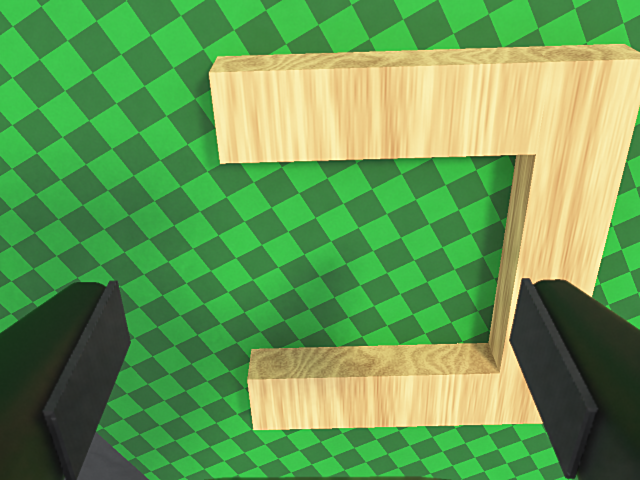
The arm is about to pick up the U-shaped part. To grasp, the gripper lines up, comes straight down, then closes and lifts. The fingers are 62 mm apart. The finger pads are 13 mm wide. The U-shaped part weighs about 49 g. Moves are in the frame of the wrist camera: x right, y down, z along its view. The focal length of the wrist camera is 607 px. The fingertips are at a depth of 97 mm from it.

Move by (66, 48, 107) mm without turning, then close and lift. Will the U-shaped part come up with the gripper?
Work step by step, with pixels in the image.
Open fingertips: (423, 416) and (608, 414)
Their height above the table: 5 mm
Way in: a finger hits the U-shaped part at (428, 421).
Answer: No.

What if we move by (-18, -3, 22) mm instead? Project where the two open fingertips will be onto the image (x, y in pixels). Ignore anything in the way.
(70, 285) and (386, 283)

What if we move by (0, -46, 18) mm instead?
(156, 56) and (483, 54)
